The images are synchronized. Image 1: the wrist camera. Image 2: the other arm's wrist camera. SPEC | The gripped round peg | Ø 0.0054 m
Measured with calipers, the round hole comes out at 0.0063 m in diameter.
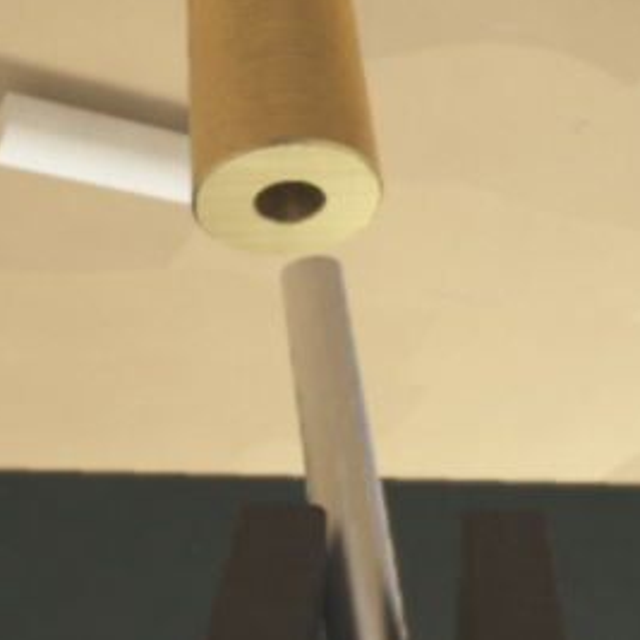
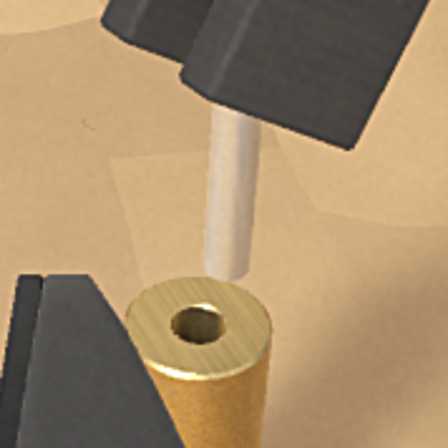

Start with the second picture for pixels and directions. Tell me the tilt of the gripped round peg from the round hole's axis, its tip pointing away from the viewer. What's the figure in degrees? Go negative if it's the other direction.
+3
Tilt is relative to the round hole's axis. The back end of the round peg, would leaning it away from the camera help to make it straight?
Yes
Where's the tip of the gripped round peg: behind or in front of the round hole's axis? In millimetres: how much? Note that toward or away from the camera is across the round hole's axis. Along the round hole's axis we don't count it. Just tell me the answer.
0 mm
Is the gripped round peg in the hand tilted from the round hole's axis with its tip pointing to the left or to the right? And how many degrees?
0°
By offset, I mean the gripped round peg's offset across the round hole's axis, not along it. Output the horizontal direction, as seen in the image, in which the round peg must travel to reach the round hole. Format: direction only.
left
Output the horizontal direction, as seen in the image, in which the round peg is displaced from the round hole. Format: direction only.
right
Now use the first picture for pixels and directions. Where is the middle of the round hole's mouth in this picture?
(289, 203)
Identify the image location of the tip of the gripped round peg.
(311, 272)
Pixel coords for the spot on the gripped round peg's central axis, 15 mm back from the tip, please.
(336, 441)
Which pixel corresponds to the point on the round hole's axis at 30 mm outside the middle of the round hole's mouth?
(320, 530)
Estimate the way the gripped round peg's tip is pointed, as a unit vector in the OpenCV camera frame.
[-0.22, -0.77, 0.60]
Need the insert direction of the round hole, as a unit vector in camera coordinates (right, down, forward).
[-0.18, -0.76, 0.63]
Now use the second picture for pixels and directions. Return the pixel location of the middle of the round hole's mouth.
(198, 324)
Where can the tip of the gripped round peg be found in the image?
(226, 264)
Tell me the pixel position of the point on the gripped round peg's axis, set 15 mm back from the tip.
(233, 164)
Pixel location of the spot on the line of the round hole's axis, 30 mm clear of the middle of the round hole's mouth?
(212, 115)
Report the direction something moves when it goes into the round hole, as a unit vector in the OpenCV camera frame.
[-0.02, 0.73, 0.68]
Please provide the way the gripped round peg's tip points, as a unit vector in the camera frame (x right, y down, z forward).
[-0.02, 0.70, 0.71]
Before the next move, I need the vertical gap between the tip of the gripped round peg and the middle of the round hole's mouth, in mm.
9 mm
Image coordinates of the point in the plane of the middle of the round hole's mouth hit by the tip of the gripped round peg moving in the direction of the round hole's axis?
(221, 324)
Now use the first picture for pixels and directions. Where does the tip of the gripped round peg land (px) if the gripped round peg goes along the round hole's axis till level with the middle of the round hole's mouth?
(302, 186)
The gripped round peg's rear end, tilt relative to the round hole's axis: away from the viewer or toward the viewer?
Away
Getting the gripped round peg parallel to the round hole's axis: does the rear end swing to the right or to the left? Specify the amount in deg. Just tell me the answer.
Left, 2°
